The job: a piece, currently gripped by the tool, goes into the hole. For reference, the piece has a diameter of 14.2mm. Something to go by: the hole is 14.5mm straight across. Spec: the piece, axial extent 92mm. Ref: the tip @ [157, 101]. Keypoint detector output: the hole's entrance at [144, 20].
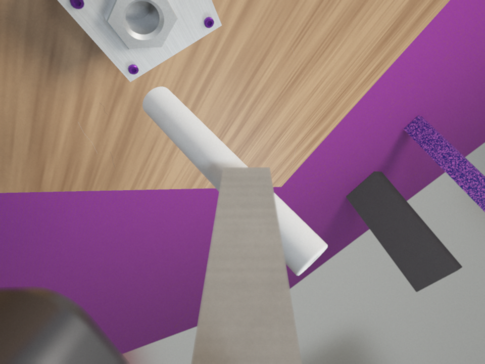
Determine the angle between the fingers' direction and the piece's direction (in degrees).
41 degrees
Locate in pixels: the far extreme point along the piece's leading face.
[162, 111]
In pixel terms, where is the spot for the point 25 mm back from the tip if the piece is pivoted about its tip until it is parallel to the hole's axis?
[175, 141]
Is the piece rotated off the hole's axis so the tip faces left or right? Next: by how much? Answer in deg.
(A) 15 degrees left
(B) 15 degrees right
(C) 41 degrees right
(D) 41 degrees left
A
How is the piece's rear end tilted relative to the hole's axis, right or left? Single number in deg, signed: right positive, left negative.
15
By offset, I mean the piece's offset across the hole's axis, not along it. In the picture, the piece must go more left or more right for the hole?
More right
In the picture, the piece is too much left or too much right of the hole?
Too much left
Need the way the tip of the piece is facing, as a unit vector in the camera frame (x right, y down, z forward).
[-0.66, -0.66, 0.36]
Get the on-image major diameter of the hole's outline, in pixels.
35 px
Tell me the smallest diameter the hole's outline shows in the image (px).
33 px
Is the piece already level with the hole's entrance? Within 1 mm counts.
no
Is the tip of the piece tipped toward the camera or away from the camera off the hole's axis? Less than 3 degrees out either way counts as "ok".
toward
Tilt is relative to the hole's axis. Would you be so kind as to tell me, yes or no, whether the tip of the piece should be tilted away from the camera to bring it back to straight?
Yes
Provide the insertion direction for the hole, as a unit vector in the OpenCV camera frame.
[-0.43, -0.77, 0.47]
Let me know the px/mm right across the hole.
2.3
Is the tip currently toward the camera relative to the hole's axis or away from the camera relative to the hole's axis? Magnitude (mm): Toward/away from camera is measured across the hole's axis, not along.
away, 18 mm
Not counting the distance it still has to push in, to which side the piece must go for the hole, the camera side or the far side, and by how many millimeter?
To the camera side, 18 mm.
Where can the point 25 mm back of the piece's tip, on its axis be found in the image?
[191, 136]
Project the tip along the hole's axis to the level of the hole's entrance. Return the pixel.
[140, 63]
